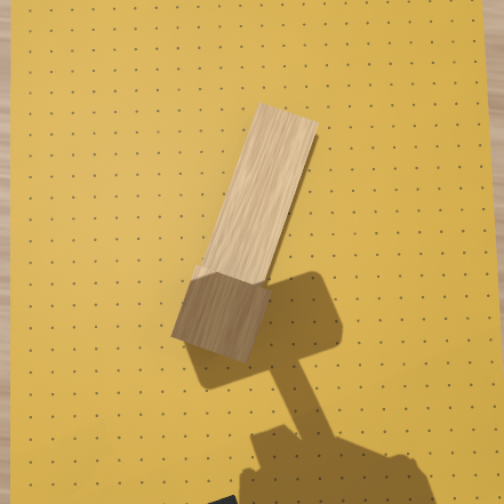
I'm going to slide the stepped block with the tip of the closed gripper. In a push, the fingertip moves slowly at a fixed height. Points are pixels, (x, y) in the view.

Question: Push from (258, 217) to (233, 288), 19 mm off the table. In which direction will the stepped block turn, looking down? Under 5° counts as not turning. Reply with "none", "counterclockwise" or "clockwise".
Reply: none
